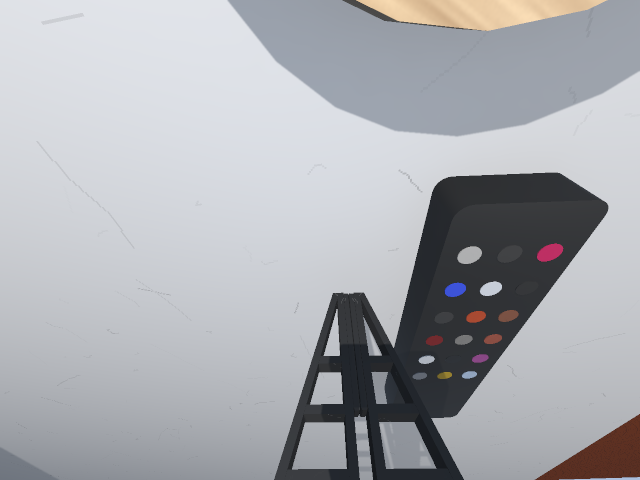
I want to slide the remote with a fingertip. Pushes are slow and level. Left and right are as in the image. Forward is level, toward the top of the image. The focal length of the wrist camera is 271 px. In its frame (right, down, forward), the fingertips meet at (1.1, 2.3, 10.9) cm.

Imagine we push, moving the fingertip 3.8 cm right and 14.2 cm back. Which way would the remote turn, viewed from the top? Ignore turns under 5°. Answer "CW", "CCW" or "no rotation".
no rotation

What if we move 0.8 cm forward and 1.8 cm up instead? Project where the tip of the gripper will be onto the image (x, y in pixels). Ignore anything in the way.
(354, 323)

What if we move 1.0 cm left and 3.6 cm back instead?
(321, 345)

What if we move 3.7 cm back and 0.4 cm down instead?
(342, 338)
